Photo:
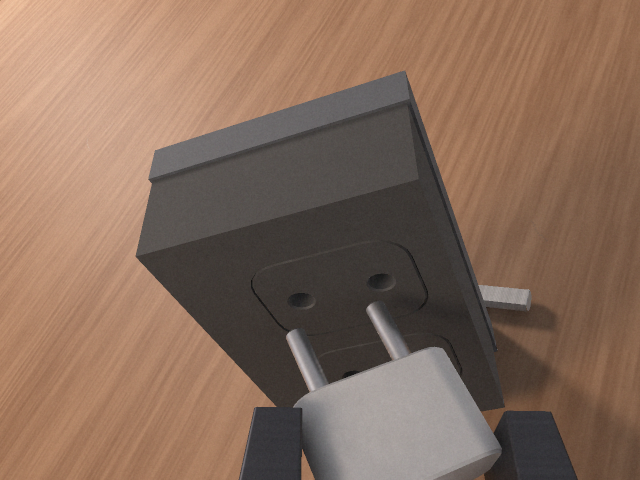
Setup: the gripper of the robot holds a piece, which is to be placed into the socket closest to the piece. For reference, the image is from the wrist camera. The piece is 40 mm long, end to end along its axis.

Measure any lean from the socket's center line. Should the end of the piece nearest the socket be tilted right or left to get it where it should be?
right
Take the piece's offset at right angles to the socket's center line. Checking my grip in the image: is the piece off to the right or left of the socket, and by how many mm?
Left, 1.5 mm
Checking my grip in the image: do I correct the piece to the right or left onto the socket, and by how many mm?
Right, 1.5 mm
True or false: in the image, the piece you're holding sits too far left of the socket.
True
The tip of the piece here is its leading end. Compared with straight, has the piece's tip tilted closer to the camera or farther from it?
Closer to the camera.
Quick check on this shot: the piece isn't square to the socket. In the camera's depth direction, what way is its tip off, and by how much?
Toward the camera, 6°
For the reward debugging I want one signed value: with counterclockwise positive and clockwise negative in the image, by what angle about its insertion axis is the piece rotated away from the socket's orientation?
-23°
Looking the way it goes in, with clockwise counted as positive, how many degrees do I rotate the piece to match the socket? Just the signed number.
-23
